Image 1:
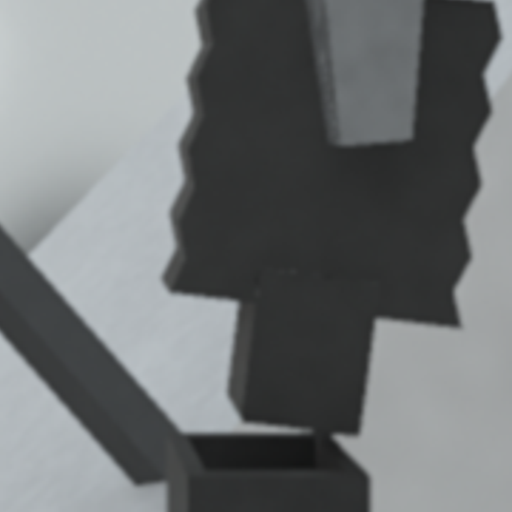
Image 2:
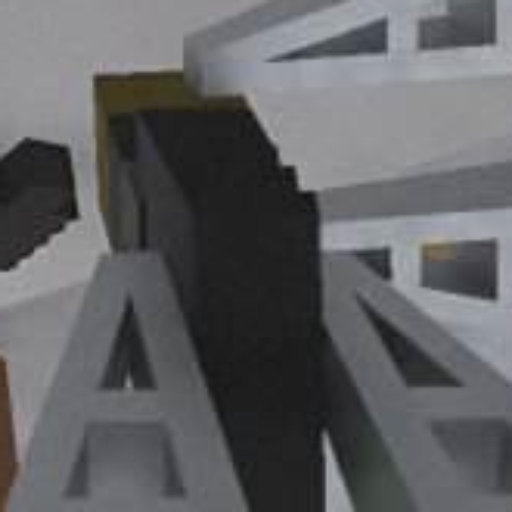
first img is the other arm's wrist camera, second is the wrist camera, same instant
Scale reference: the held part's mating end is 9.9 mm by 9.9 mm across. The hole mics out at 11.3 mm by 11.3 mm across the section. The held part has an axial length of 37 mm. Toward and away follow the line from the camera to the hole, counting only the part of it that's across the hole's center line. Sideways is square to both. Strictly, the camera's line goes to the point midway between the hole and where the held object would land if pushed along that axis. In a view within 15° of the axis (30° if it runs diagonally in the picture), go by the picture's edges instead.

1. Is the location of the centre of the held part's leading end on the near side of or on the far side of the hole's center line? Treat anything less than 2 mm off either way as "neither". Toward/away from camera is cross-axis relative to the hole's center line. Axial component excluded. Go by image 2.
near side

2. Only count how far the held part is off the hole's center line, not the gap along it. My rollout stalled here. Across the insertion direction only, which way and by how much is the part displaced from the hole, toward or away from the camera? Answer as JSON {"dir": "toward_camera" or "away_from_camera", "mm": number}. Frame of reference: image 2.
{"dir": "toward_camera", "mm": 3.5}

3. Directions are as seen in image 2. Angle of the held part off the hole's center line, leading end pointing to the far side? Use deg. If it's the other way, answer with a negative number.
6
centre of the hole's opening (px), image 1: [262, 453]
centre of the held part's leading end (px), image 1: [290, 417]
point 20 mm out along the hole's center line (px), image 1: [264, 218]
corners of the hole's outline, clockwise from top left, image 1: [187, 436], [315, 437], [346, 471], [205, 470]
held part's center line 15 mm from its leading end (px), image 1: [312, 245]
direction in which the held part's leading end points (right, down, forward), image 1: [-0.12, 0.99, 0.06]
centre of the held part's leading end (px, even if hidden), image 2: [175, 213]
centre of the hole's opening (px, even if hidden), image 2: [200, 229]
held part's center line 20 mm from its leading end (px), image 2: [214, 290]
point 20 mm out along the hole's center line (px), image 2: [244, 336]
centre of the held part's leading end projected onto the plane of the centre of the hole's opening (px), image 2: [170, 201]
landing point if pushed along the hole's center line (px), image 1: [289, 445]
